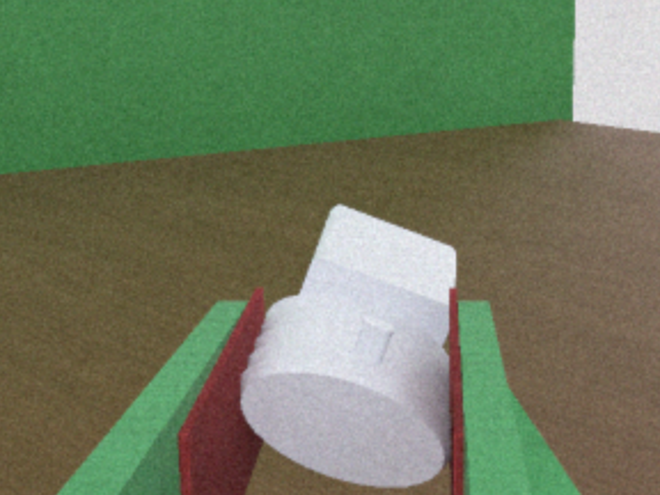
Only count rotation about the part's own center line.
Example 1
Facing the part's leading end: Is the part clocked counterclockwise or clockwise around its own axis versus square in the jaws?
Counterclockwise
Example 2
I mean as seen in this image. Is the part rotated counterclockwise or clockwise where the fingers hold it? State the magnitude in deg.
Clockwise, 21°
